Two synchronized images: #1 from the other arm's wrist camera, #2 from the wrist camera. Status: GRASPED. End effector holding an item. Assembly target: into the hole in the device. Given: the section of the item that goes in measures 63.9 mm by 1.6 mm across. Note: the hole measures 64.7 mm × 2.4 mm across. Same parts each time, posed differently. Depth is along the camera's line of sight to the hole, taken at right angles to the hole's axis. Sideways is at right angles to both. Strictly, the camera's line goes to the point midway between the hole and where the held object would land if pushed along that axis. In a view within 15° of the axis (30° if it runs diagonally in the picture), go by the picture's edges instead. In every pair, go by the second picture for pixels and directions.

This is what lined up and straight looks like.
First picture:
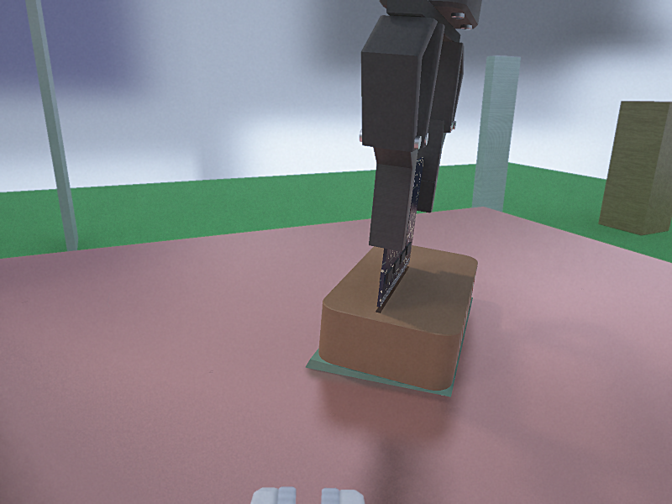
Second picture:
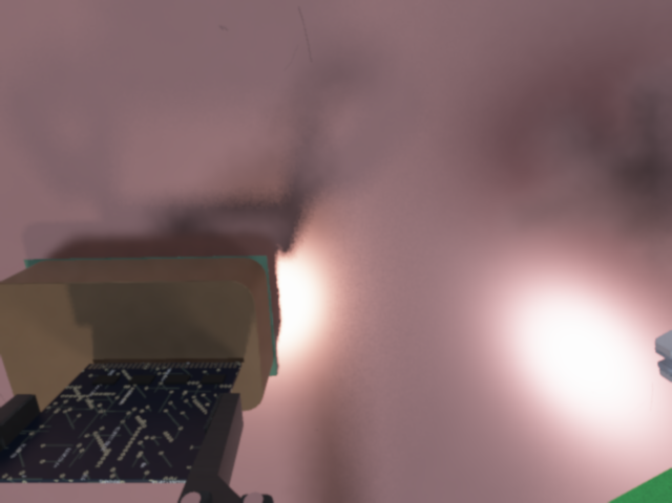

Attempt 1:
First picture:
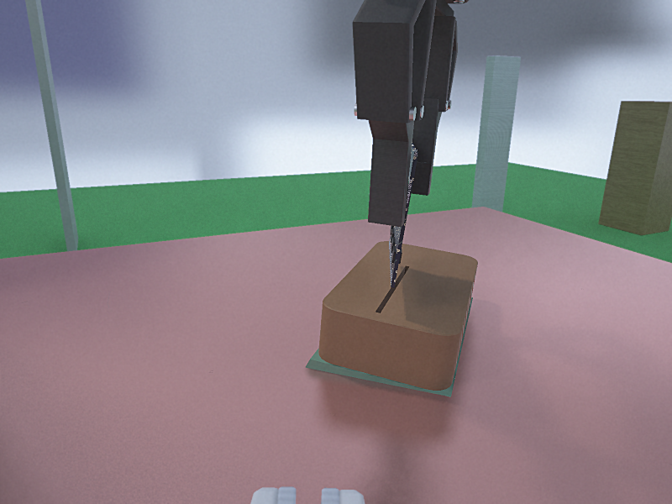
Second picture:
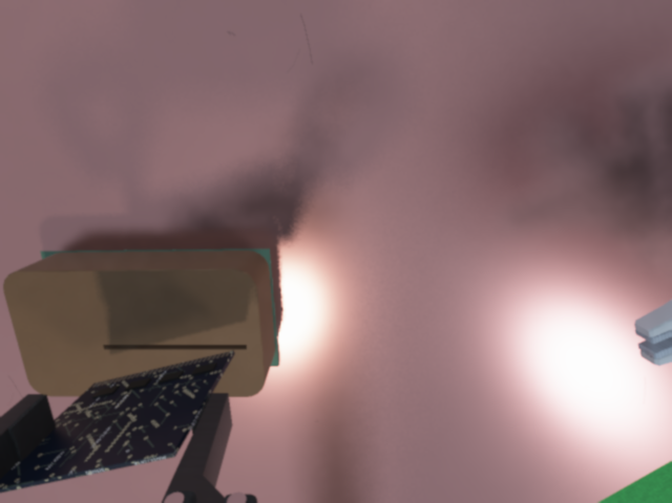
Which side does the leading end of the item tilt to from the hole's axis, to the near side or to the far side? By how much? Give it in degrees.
1° to the far side
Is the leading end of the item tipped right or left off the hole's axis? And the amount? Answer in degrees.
2° right
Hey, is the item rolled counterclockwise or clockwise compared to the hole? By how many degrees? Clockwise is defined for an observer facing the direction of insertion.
14° counterclockwise
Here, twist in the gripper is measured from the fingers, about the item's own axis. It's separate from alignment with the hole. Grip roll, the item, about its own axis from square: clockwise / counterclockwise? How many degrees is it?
14° counterclockwise
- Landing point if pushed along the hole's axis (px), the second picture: (174, 353)
